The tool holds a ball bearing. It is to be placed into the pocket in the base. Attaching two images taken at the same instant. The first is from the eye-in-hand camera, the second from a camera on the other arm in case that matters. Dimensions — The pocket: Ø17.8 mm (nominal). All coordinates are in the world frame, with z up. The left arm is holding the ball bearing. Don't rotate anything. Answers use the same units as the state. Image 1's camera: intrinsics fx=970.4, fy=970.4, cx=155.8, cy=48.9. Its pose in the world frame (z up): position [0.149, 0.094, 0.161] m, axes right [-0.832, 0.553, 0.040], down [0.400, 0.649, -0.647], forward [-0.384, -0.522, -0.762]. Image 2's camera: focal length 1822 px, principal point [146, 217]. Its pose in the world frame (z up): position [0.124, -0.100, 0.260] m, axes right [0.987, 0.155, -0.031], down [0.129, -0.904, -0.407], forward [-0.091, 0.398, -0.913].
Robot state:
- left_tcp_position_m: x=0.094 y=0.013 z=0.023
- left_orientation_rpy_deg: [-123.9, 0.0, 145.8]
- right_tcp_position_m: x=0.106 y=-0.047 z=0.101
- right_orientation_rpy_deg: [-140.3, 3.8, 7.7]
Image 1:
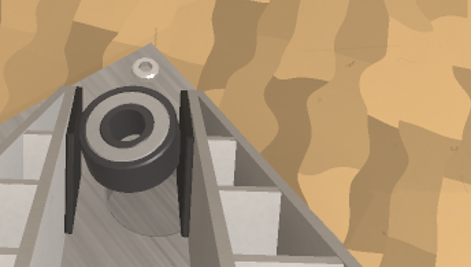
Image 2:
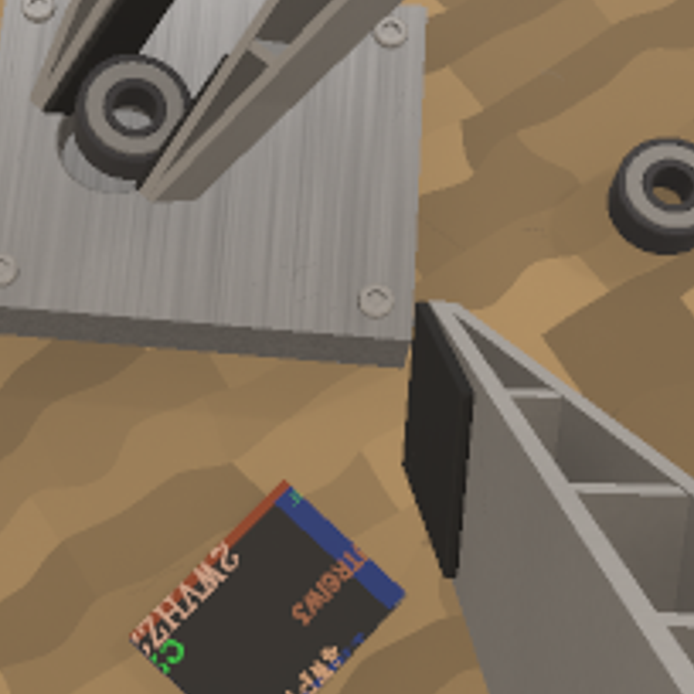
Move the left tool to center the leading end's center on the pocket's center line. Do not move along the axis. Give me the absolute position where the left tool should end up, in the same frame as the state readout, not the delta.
x=0.091 y=0.016 z=0.023
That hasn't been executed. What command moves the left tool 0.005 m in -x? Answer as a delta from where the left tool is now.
x=-0.005 y=0.000 z=0.000
